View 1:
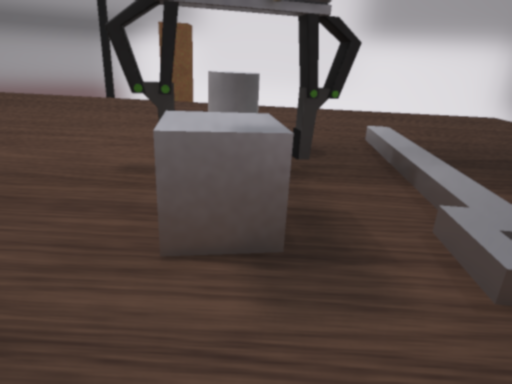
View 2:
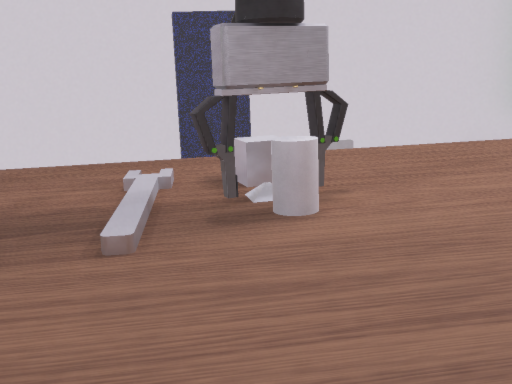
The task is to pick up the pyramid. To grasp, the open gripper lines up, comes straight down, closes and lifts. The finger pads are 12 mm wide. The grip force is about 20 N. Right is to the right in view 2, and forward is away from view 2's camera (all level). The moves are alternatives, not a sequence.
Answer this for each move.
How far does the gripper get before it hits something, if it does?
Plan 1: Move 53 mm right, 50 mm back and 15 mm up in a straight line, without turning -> About 43 mm
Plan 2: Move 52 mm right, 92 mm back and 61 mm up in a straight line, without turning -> All the way
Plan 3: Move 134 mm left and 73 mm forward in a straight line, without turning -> About 70 mm
